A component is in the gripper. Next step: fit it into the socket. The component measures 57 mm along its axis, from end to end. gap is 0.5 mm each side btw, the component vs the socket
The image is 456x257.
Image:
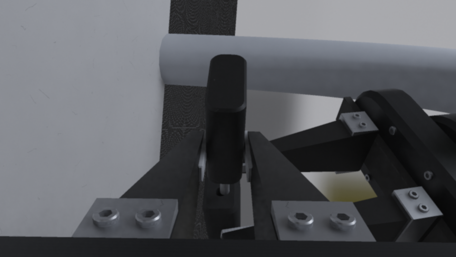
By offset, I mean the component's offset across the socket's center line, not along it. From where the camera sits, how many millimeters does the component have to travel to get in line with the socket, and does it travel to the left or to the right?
1.8 mm, to the left

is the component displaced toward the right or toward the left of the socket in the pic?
toward the right

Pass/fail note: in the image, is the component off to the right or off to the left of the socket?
Off to the right

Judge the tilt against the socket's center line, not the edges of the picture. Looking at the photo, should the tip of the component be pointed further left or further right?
It should be pointed further right.

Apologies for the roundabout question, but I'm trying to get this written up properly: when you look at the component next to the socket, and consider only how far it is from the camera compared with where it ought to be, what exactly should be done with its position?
Move it farther from the camera

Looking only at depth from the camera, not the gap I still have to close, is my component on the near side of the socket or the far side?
It's on the near side.

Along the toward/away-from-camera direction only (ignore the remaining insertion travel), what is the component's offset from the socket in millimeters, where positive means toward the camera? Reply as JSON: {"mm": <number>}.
{"mm": 2.6}
